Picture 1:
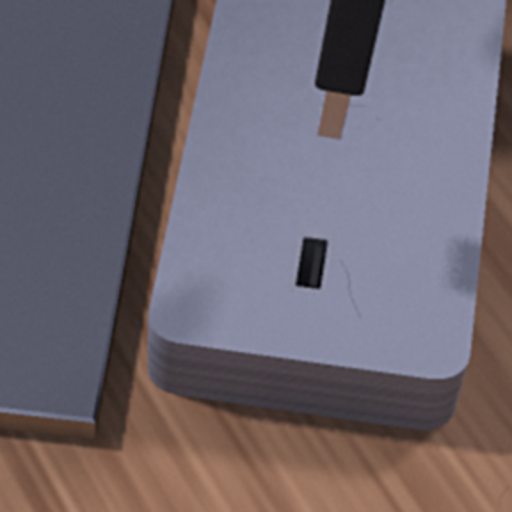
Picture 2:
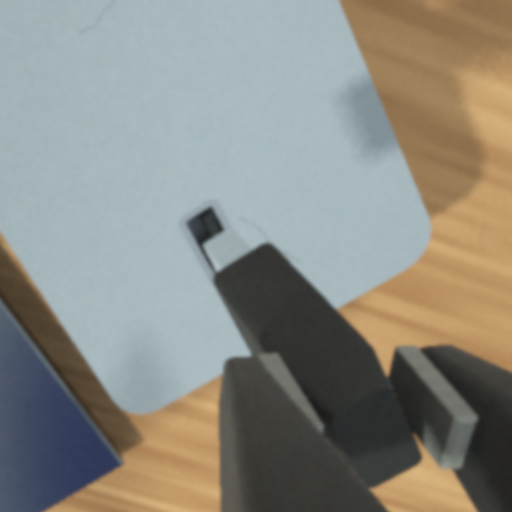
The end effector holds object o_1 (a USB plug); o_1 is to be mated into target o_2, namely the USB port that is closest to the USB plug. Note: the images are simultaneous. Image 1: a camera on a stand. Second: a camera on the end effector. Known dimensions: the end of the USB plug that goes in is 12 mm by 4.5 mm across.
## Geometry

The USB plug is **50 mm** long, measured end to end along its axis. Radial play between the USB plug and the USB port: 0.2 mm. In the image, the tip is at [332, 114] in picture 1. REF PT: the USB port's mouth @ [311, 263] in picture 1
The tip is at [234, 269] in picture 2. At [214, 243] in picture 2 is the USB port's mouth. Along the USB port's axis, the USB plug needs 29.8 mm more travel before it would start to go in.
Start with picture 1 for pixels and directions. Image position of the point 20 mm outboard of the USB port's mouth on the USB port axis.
[322, 190]
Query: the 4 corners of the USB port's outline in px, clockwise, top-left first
[303, 236], [328, 240], [320, 289], [294, 286]
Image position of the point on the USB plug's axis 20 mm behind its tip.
[350, 29]
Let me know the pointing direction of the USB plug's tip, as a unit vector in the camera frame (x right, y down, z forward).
[-0.02, 0.52, 0.85]
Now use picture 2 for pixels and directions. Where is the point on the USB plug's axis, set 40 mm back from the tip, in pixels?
[342, 397]
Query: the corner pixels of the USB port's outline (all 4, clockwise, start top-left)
[184, 221], [211, 205], [243, 264], [217, 279]
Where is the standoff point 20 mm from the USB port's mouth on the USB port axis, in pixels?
[245, 290]
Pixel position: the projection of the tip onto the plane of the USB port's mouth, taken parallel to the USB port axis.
[189, 199]
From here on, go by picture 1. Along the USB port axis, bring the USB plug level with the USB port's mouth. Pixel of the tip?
[317, 226]
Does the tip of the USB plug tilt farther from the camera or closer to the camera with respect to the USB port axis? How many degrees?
0°
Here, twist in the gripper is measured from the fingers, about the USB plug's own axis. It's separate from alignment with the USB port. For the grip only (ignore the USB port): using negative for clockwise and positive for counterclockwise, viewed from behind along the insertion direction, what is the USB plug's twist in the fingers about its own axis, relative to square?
31°
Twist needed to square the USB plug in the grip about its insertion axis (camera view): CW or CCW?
CW
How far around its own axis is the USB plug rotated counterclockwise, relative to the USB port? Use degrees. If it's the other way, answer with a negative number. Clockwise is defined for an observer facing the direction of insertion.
-1
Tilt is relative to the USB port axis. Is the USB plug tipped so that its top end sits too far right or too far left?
right
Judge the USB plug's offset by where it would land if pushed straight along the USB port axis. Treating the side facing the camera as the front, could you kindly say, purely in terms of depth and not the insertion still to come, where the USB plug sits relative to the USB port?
Behind it
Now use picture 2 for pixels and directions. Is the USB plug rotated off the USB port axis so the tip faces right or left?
Left
